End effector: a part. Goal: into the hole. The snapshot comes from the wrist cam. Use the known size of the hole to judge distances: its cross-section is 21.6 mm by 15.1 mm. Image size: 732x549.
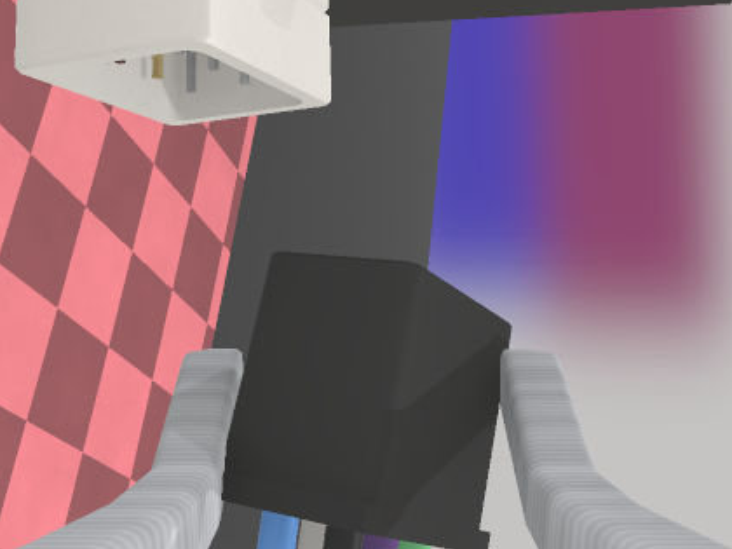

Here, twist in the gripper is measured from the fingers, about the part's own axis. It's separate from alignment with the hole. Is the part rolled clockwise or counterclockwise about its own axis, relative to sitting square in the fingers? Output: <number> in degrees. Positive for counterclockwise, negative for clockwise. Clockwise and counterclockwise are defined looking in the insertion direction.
29.8
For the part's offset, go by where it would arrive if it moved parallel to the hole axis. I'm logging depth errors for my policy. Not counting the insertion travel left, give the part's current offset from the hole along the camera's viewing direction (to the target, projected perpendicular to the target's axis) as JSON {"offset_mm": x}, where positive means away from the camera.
{"offset_mm": -1.6}
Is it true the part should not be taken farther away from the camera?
No
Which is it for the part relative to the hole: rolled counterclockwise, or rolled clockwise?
counterclockwise
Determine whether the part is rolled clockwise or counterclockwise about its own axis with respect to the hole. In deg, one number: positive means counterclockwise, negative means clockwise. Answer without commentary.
7.5
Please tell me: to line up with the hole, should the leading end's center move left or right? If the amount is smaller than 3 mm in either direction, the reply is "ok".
left
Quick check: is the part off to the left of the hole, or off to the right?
It's off to the right.
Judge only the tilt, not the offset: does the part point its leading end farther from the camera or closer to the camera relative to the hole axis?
farther
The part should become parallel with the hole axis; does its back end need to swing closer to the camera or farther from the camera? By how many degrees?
farther, 6.2°
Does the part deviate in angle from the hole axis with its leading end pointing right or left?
right
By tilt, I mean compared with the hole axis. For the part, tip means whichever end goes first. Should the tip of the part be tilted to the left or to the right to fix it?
The tip should be tilted to the left.
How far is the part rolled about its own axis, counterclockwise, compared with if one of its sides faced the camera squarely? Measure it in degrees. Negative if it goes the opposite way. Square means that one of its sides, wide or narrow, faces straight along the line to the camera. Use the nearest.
29.9
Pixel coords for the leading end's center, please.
(397, 289)
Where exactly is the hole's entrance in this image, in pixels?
(184, 89)
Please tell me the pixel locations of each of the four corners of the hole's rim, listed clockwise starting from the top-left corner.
(42, 73), (194, 48), (308, 103), (177, 121)
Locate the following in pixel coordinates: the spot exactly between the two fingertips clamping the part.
(370, 369)
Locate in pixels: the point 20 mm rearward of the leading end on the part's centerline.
(350, 526)
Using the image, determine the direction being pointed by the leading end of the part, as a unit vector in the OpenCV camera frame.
[0.20, -0.92, 0.33]
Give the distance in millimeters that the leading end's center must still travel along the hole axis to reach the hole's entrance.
19.0 mm
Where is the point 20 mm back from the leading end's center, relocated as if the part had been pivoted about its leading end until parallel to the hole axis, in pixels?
(406, 529)
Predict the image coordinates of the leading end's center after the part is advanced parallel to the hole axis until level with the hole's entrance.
(388, 81)
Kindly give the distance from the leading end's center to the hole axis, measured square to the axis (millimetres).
18.8 mm
